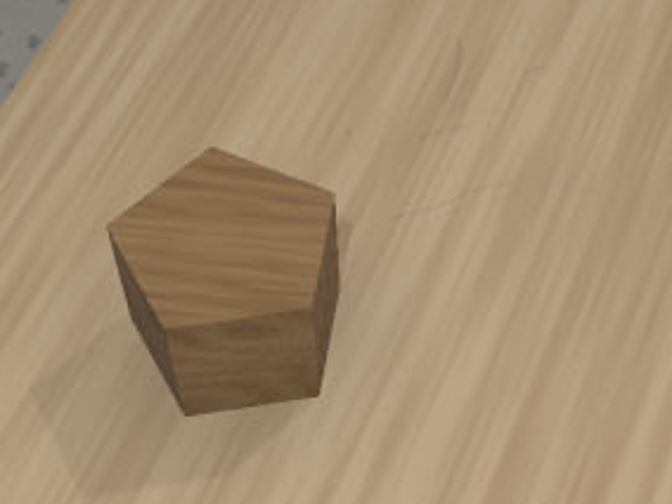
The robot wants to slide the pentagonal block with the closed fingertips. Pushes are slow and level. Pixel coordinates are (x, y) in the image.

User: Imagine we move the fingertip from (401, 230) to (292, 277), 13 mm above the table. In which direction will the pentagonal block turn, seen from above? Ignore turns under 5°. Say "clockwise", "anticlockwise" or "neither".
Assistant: neither
